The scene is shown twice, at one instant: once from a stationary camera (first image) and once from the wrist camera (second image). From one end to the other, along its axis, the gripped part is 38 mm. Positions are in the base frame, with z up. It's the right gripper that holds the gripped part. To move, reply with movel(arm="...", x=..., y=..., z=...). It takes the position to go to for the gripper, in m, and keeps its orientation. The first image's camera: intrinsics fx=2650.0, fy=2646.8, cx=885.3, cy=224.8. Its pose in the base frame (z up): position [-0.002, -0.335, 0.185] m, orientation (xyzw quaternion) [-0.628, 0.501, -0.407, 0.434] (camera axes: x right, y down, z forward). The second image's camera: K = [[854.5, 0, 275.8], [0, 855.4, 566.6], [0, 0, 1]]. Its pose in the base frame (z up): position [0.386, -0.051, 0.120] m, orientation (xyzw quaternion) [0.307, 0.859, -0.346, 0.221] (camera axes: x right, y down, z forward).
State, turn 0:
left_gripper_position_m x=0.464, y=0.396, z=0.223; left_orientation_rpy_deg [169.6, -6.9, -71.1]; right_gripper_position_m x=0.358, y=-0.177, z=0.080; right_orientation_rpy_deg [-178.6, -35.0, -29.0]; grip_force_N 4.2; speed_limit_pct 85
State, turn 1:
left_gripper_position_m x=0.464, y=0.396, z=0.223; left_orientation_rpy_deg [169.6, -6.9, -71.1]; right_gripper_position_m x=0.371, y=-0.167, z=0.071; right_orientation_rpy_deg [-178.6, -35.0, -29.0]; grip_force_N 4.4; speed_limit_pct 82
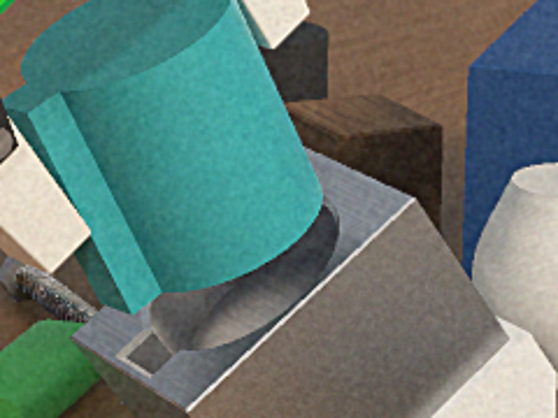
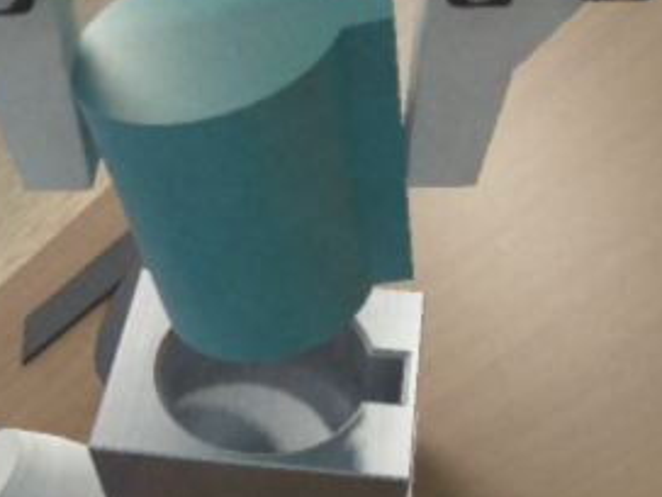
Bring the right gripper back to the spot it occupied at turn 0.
movel(arm="right", x=0.358, y=-0.177, z=0.080)
